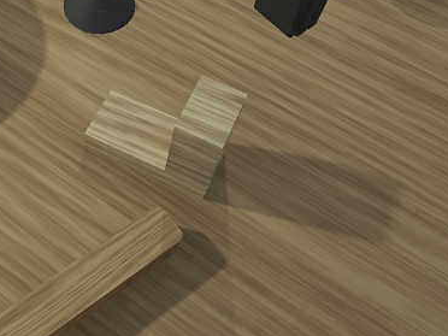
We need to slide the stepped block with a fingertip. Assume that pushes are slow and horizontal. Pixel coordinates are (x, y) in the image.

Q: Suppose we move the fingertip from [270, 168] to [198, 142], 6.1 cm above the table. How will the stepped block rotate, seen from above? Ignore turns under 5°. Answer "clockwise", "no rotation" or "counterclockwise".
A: clockwise
